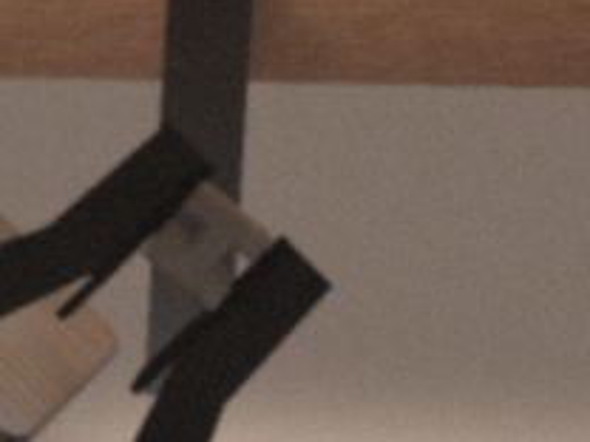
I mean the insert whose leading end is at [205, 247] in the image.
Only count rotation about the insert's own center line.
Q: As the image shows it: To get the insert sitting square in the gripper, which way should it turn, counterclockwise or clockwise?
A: Clockwise
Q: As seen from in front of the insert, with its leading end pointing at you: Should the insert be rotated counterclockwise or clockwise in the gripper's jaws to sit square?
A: Clockwise
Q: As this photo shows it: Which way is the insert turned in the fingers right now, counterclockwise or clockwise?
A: Counterclockwise
